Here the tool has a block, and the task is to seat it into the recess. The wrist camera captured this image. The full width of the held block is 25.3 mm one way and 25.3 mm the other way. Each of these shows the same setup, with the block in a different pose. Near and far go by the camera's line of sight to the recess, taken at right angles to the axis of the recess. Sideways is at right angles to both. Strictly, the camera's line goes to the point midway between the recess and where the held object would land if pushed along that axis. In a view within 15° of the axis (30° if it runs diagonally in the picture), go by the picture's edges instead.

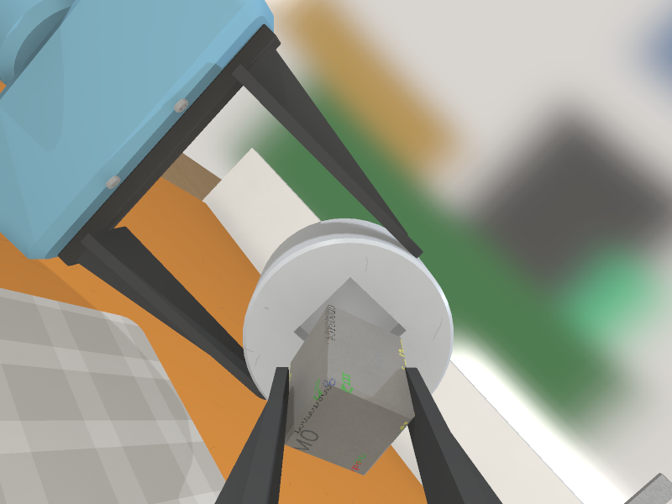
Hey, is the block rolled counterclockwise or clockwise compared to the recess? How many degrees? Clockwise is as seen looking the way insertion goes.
Counterclockwise, 16°
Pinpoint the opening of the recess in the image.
x=350, y=331
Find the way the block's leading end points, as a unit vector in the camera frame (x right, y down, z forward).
[0.00, -0.46, 0.89]

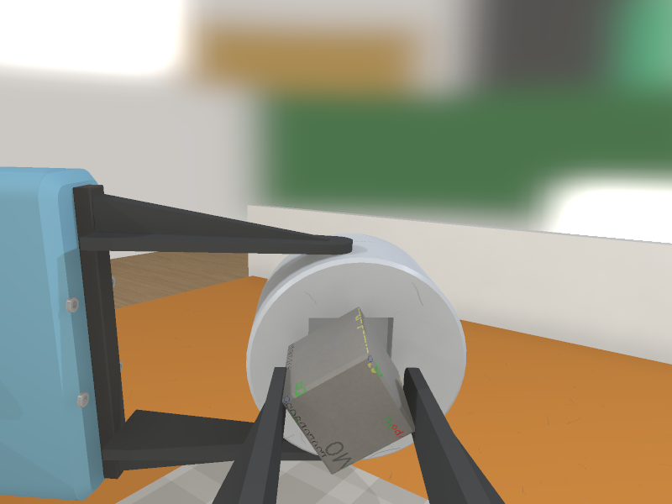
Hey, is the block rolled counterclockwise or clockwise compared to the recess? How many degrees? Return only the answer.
Counterclockwise, 32°
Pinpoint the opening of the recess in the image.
x=350, y=357
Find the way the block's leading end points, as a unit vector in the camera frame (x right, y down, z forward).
[-0.02, -0.24, 0.97]

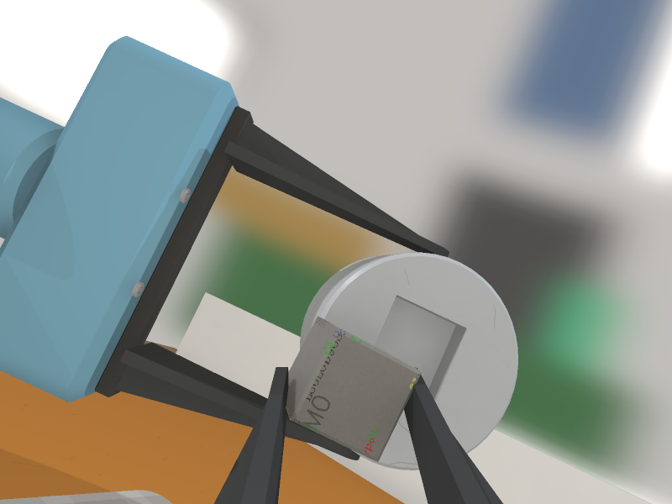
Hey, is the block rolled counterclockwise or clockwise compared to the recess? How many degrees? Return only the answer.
Clockwise, 3°
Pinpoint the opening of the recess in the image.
x=415, y=348
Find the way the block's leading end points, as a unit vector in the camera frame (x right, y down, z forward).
[-0.18, 0.03, 0.98]

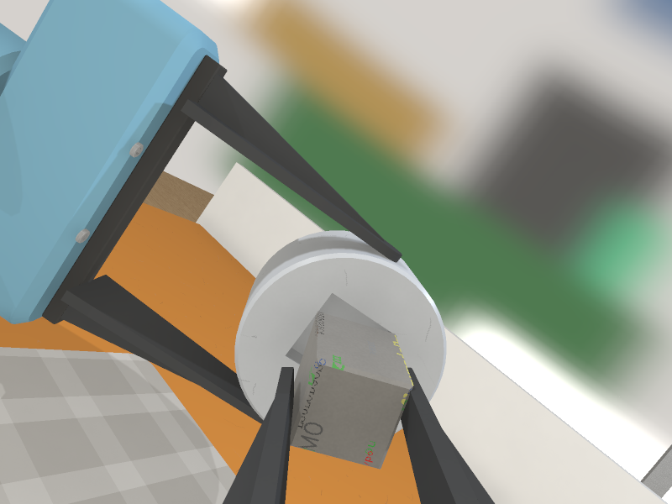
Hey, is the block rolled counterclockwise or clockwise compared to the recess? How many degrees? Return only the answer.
Counterclockwise, 18°
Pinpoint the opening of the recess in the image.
x=341, y=346
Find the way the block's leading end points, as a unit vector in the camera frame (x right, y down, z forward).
[-0.02, -0.24, 0.97]

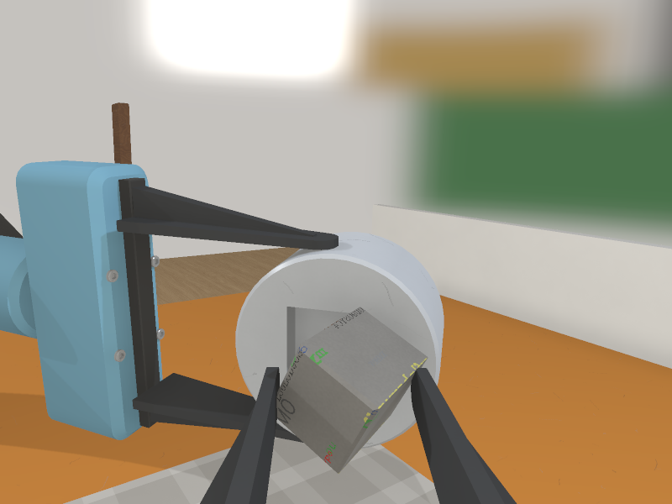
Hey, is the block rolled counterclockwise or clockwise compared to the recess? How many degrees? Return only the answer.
Clockwise, 25°
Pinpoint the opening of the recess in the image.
x=324, y=347
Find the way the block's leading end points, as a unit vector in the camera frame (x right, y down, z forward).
[0.52, -0.21, 0.83]

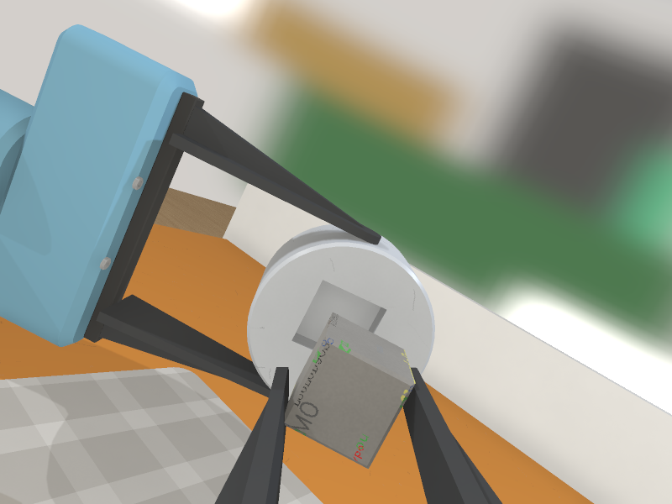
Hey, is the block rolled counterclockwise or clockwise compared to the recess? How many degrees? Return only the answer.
Clockwise, 1°
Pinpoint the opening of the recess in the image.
x=339, y=325
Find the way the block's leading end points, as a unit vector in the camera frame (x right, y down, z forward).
[0.06, -0.07, 1.00]

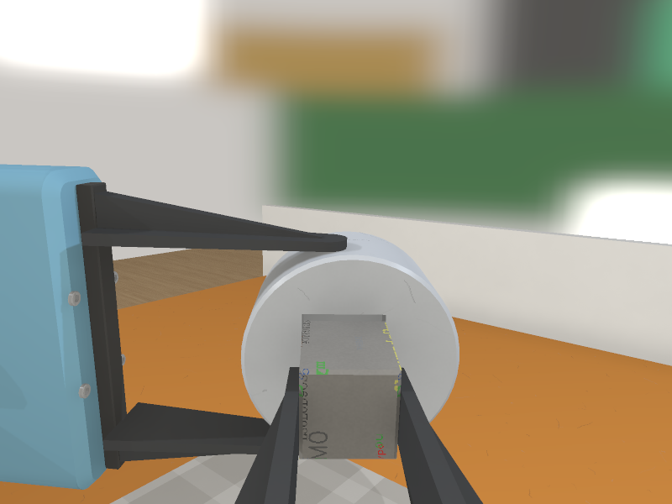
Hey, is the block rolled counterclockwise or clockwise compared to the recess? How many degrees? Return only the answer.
0°
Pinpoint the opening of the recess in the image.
x=343, y=353
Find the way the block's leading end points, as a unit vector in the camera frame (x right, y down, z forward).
[-0.02, -0.24, 0.97]

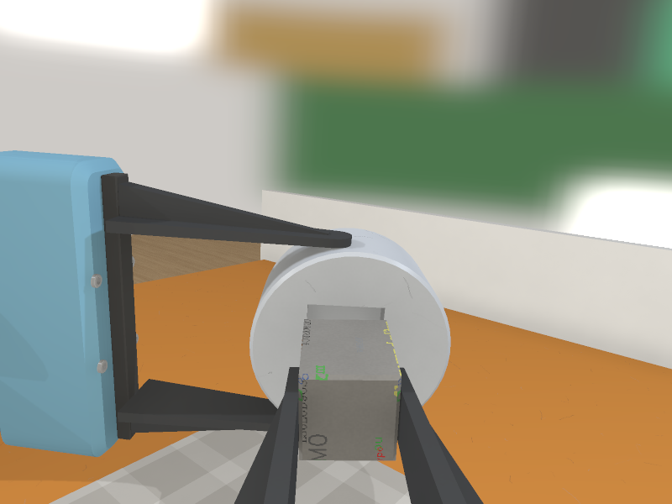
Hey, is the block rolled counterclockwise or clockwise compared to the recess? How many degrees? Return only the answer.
Counterclockwise, 2°
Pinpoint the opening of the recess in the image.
x=343, y=341
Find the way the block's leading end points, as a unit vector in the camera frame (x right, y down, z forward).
[-0.01, -0.29, 0.96]
